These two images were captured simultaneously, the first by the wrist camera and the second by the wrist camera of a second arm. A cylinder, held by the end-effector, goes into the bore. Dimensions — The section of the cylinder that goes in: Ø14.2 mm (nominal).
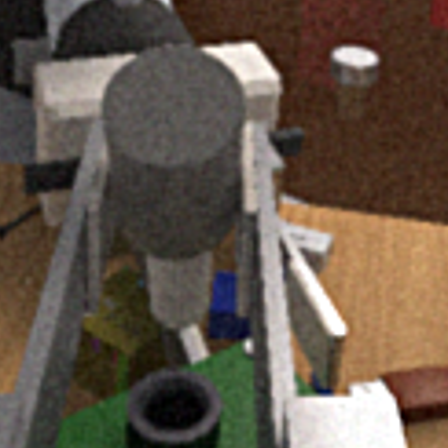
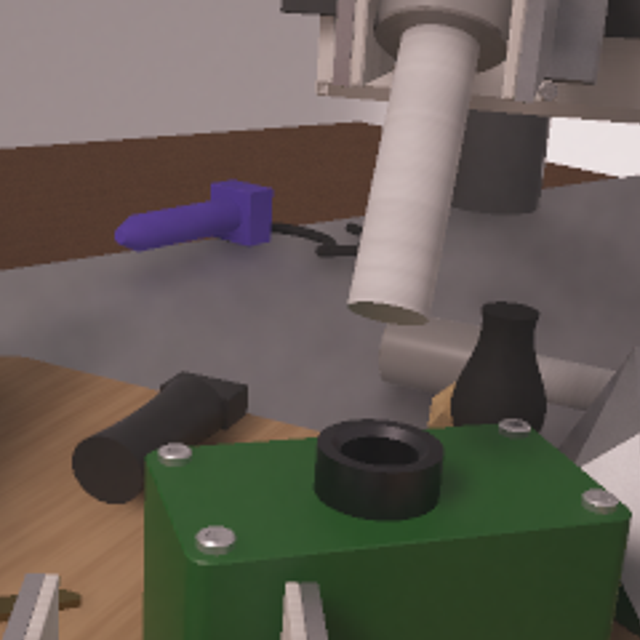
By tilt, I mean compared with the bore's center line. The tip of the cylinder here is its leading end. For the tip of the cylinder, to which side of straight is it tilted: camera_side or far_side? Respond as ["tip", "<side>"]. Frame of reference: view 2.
["tip", "camera_side"]

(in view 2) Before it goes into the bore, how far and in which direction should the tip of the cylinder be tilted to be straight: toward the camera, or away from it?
31° away from the camera

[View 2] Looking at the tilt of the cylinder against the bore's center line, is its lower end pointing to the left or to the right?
Left

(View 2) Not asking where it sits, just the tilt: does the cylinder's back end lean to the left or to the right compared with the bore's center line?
Right

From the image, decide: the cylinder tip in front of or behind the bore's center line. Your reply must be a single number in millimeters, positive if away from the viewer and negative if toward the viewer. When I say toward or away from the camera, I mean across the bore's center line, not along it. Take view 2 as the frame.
-4.5

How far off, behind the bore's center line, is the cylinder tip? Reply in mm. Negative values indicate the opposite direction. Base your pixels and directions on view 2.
-4.5
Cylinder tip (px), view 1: (180, 299)
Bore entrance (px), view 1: (174, 403)
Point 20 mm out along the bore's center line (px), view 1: (177, 335)
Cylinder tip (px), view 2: (387, 313)
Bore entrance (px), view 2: (380, 444)
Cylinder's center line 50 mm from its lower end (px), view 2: (439, 47)
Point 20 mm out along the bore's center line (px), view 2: (389, 341)
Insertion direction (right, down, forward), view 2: [-0.06, 0.94, 0.34]
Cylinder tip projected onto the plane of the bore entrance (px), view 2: (375, 454)
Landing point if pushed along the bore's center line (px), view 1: (175, 389)
